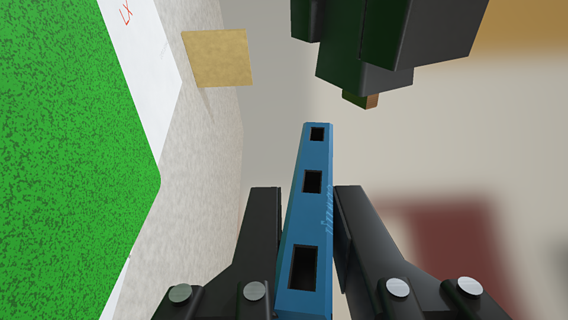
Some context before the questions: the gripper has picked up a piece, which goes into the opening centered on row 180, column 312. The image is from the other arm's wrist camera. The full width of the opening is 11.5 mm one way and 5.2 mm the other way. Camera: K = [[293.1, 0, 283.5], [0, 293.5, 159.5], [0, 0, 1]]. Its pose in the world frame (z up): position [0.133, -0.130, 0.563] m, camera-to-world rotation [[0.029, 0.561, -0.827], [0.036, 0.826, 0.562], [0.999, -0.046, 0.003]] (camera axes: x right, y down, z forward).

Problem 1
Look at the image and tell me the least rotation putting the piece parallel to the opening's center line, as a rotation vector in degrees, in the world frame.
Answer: [0, 0, 0]
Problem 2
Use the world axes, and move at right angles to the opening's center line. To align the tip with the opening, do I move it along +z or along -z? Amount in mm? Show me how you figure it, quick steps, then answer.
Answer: Move right ≈ -11.7 mm, along [0.20, 0.01, 0.98]
Move to the far side ≈ -0.8 mm, along [-0.98, 0.02, 0.20]
z: -11.7 × 0.98 + -0.8 × 0.2 = -11.6 mm
So: 11.6 mm -z
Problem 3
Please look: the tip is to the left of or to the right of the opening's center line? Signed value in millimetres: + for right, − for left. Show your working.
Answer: Tip at (358, 102), opening at (312, 180)
Gap along the axis ≈ 27.2 mm
Pushed straight in, it lands at (348, 182)
Its miss has a component of 36.7 px right
Scale that way ≈ 3.14 px/mm
Offset = 36.7 / 3.14 = 11.7 mm
So: +11.7
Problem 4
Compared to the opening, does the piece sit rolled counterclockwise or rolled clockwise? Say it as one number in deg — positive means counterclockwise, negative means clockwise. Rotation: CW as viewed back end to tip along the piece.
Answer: +36
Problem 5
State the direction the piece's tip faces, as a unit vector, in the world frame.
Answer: [0.02, 1.00, -0.01]
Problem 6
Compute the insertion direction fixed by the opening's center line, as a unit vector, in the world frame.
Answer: [0.02, 1.00, -0.01]
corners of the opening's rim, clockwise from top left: (305, 170), (320, 171), (319, 192), (302, 191)
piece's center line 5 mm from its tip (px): (360, 84)
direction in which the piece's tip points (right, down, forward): [0.02, 0.84, 0.54]
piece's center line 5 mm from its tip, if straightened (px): (360, 84)
